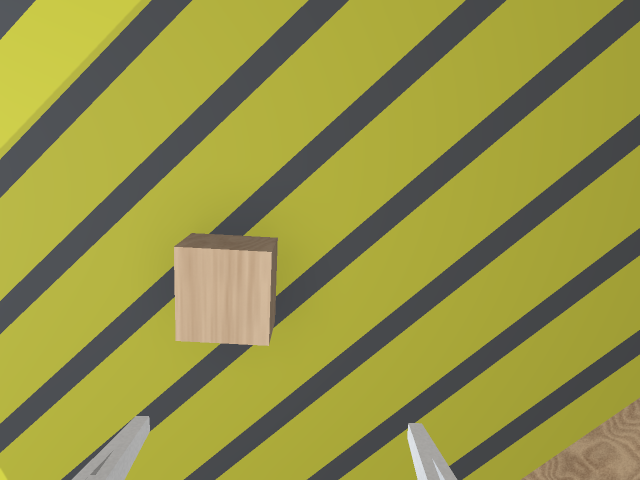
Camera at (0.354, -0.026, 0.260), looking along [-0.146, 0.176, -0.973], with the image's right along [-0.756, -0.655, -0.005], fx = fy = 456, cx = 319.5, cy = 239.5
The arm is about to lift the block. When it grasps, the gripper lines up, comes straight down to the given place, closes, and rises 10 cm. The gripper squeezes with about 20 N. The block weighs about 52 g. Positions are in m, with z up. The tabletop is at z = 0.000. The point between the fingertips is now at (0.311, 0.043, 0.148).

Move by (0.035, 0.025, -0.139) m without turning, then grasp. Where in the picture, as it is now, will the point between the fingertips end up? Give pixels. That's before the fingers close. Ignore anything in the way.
(226, 267)

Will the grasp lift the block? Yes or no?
Yes

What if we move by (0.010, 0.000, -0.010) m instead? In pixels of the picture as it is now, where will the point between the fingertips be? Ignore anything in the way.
(256, 387)

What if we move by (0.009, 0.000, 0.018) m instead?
(243, 454)

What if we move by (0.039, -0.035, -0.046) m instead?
(268, 213)
